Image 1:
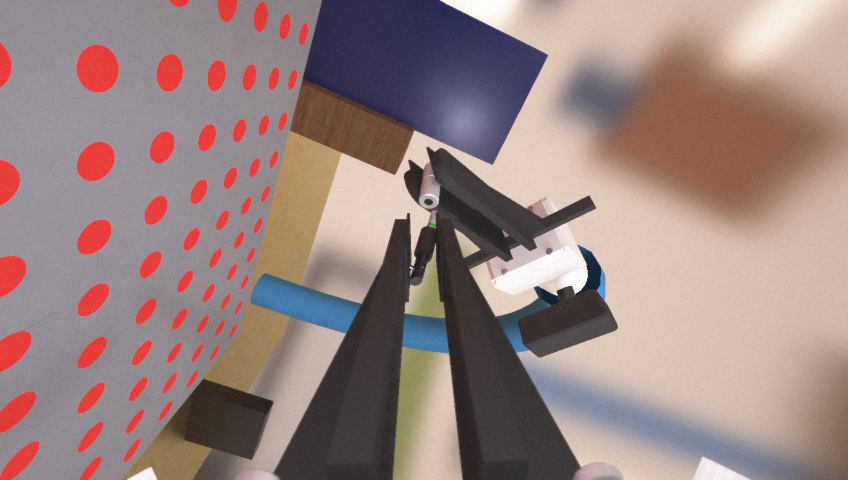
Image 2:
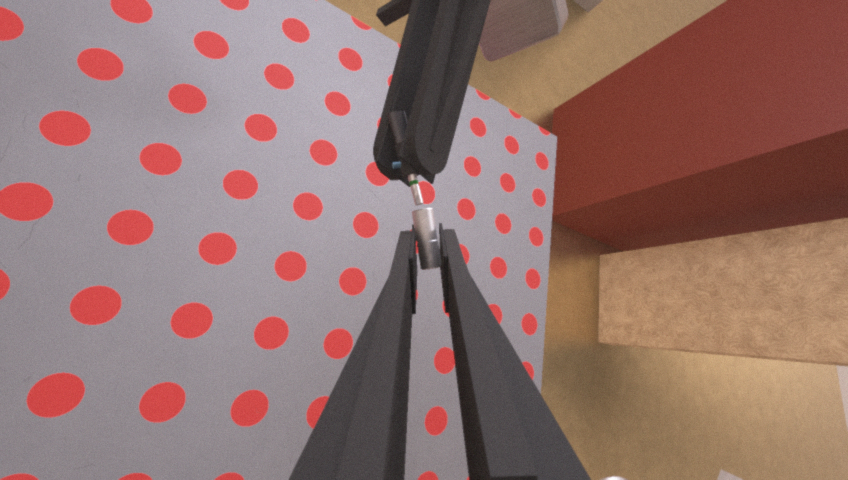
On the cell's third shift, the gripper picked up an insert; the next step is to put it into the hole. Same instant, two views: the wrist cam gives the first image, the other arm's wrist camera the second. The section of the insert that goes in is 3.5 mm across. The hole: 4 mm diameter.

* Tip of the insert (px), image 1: (434, 213)
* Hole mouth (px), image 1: (428, 202)
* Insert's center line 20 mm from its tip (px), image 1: (425, 246)
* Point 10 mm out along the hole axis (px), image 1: (426, 218)
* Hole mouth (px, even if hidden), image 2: (422, 209)
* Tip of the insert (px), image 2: (419, 204)
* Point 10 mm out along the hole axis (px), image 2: (418, 185)
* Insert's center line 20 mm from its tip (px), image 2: (407, 155)
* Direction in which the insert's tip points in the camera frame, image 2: [0.24, 0.97, -0.07]
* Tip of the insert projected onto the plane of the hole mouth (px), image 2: (420, 208)
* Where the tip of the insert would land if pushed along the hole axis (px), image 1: (435, 210)
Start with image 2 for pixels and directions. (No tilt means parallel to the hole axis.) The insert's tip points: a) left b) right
b
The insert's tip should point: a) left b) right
a
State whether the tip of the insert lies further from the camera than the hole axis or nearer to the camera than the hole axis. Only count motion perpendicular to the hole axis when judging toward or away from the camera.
Nearer
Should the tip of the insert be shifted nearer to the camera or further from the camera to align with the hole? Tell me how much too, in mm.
5.6 mm further
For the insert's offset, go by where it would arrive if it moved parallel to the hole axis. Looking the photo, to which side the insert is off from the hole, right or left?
Left
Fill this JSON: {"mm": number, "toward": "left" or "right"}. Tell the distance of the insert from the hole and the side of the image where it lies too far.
{"mm": 0.7, "toward": "left"}
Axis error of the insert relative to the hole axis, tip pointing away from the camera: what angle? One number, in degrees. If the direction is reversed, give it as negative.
-4
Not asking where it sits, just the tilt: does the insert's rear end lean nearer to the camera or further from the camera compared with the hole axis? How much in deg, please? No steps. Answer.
4° further
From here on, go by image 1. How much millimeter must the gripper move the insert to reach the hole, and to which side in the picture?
3.3 mm to the left
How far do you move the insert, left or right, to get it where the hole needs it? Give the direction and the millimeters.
3.3 mm left
